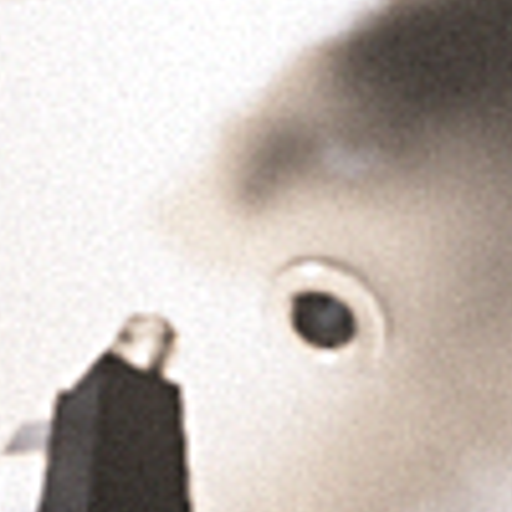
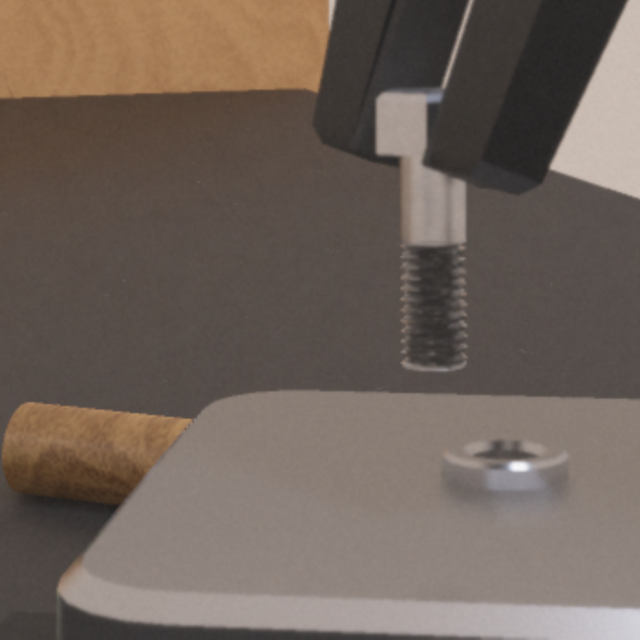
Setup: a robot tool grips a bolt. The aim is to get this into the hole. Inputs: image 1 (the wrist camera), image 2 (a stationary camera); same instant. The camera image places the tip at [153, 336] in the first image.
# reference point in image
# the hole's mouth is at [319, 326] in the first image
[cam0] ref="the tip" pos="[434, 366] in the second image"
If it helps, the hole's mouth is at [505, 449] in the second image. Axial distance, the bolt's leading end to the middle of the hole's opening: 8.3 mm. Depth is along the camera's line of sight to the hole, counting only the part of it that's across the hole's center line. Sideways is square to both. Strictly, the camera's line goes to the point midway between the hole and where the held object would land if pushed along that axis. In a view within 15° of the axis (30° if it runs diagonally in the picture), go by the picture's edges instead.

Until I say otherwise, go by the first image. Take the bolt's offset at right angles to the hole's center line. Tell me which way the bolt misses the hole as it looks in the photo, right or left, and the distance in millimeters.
Left, 10 millimeters

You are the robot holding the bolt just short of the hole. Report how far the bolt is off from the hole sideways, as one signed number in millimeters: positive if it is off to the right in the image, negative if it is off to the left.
-10 mm

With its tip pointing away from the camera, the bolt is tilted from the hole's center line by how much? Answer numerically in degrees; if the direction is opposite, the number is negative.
+2

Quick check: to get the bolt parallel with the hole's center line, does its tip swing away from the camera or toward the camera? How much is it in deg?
2° toward
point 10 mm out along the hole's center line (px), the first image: [276, 404]
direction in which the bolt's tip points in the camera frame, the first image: [0.30, -0.36, 0.88]
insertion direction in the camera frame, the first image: [0.33, -0.37, 0.87]
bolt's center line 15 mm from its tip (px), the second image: [432, 164]
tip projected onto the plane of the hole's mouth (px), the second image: [434, 476]
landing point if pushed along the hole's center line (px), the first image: [194, 275]

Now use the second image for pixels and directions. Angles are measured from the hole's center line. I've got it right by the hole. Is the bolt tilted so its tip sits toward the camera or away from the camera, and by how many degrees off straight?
Tip toward the camera, 2°

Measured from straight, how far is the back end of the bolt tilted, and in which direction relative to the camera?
2°, away from the camera

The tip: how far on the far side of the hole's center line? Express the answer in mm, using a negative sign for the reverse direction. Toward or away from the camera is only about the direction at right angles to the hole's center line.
-9

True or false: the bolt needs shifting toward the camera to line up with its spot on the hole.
False
